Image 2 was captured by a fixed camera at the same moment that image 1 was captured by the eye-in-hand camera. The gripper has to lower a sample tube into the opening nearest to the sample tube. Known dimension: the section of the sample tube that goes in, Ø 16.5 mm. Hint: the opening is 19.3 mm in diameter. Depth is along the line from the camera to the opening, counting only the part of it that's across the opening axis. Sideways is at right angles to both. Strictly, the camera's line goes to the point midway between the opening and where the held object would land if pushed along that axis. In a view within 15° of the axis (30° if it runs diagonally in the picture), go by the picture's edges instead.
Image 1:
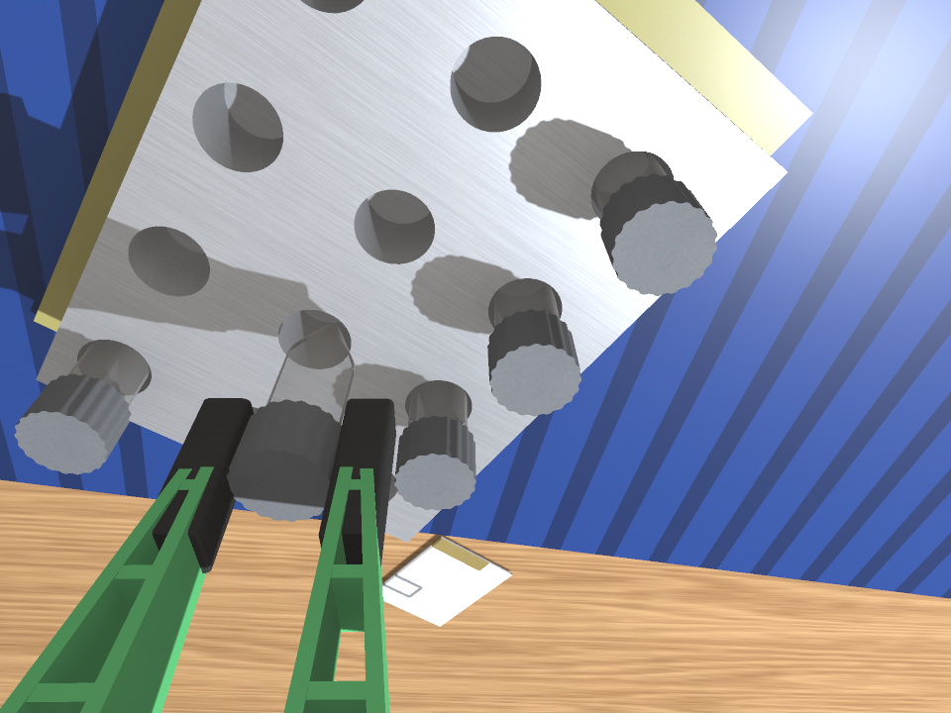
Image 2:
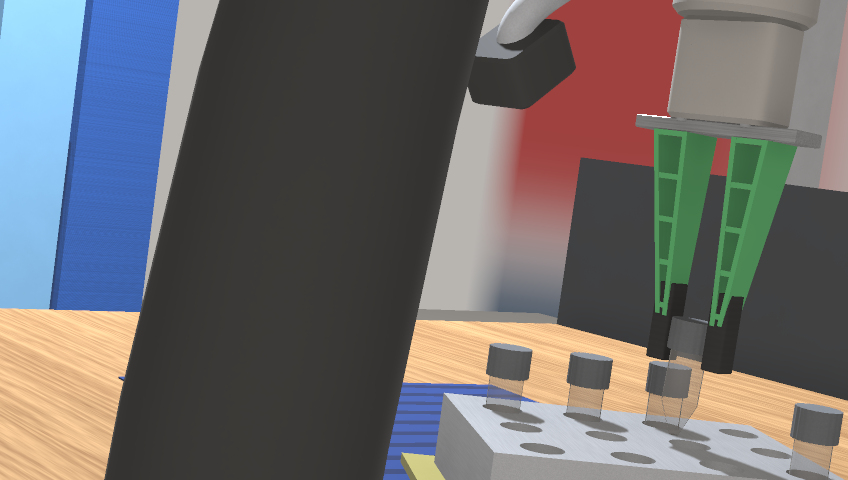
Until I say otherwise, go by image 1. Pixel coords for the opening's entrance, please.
(314, 340)
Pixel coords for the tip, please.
(332, 330)
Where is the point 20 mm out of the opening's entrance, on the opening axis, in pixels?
(300, 387)
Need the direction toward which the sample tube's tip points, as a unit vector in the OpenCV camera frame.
[0.01, -0.60, 0.80]
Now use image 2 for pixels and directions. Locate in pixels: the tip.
(673, 434)
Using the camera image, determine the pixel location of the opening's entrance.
(689, 444)
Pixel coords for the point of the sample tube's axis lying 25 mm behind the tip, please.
(683, 381)
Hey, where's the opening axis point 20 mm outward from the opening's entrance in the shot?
(696, 402)
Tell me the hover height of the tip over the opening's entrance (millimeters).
3.7
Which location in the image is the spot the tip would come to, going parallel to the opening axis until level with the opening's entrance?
(672, 442)
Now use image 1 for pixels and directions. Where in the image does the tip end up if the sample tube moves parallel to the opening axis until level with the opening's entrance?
(334, 322)
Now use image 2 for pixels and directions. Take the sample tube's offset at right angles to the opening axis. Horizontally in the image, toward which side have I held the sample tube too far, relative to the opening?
The left.
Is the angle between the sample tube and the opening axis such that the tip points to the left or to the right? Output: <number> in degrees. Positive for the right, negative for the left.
-2
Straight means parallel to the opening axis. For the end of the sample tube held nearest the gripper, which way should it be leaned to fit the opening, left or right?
left
